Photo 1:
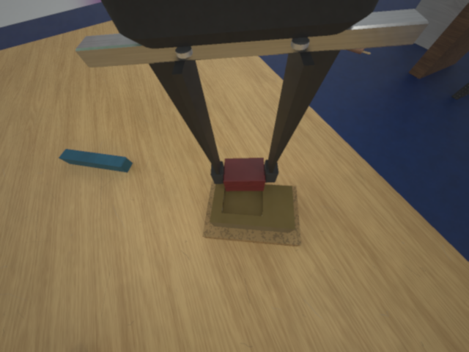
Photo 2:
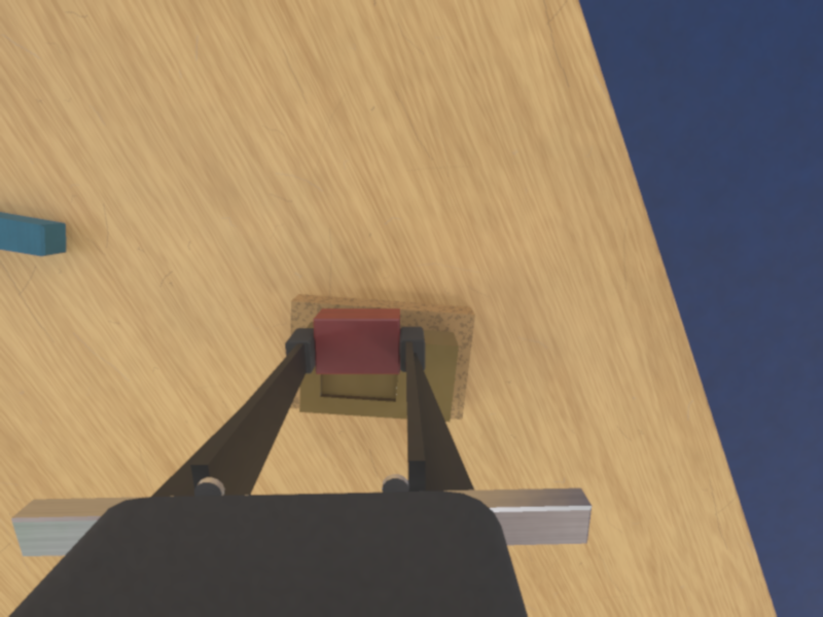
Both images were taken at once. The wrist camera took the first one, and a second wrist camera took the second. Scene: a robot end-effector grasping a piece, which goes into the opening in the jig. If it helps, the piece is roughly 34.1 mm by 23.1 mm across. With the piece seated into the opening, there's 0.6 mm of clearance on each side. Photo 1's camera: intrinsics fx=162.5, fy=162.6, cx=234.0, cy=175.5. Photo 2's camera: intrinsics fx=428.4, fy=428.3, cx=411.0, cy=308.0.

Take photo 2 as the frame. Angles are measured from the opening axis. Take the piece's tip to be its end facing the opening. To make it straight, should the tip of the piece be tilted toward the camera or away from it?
The tip should be tilted 2.4° toward the camera.
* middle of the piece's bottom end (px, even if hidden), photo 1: (244, 180)
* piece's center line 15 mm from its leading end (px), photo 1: (244, 171)
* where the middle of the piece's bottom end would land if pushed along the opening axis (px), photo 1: (244, 180)
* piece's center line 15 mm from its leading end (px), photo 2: (358, 343)
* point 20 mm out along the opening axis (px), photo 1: (242, 192)
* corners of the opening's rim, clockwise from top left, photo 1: (224, 187), (262, 189), (262, 216), (221, 213)
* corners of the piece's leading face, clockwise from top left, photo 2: (324, 309), (398, 309), (398, 356), (326, 357)
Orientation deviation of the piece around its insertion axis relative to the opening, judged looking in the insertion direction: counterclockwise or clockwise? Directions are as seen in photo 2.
counterclockwise
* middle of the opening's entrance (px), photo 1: (242, 201)
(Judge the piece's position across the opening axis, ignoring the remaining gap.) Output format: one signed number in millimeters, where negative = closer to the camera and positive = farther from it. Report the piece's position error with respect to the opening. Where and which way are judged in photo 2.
-19.9
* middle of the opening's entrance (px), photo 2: (359, 375)
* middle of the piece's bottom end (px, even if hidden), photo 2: (361, 333)
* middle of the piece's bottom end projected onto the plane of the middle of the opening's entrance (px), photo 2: (362, 333)
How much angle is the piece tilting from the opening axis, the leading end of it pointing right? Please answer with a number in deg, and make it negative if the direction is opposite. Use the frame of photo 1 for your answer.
-0.2
